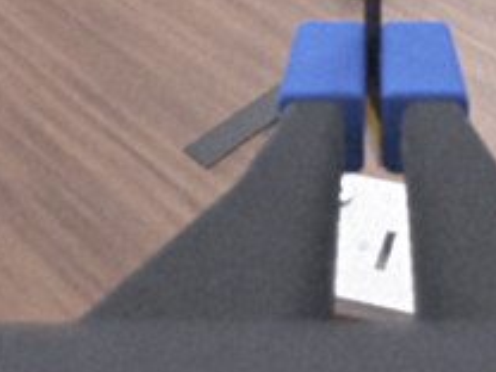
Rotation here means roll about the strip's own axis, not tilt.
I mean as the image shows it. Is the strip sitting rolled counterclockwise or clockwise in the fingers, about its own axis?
Counterclockwise
